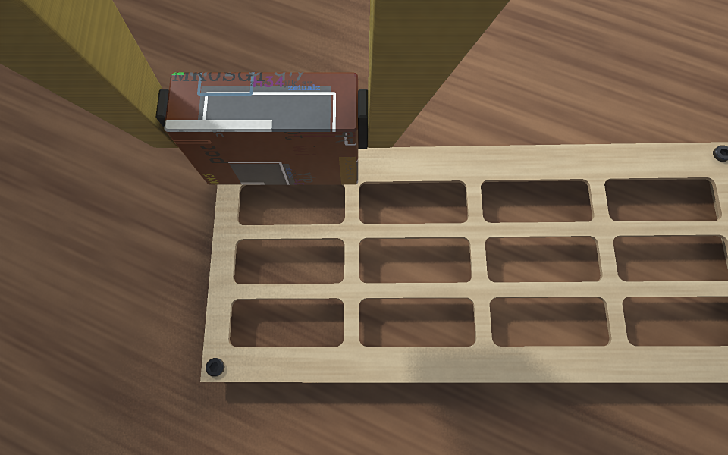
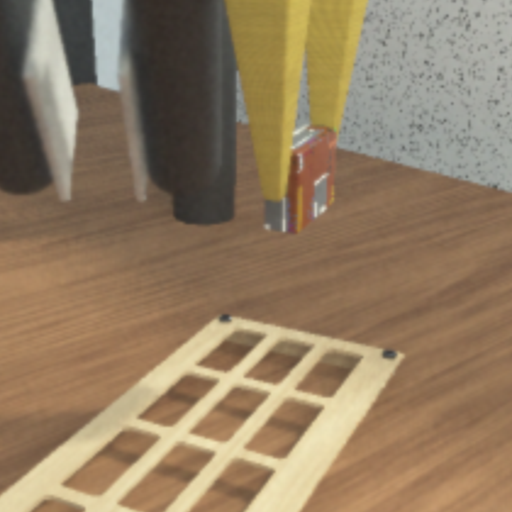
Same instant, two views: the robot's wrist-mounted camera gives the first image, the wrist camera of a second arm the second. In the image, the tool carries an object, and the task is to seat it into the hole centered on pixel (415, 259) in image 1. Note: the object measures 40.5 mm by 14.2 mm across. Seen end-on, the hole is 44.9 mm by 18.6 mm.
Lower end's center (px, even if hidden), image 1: (283, 160)
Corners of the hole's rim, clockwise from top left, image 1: (359, 237), (469, 236), (472, 282), (359, 283)
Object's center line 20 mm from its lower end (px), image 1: (271, 126)
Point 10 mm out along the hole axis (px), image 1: (416, 254)
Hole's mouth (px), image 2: (230, 411)
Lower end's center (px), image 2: (299, 215)
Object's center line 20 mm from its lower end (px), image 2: (301, 167)
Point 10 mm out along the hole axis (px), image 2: (230, 390)
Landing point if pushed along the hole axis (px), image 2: (292, 375)
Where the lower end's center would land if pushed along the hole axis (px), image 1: (315, 233)
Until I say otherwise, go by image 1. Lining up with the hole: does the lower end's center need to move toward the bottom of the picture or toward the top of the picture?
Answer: Down
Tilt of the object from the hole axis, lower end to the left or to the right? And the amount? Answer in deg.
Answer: 2° left
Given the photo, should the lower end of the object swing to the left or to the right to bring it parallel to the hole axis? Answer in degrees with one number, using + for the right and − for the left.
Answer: 2
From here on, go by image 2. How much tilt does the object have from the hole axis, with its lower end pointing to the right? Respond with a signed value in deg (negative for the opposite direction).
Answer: 1
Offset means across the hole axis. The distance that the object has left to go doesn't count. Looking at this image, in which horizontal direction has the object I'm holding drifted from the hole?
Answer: To the right.
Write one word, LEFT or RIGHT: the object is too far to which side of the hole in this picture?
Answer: RIGHT
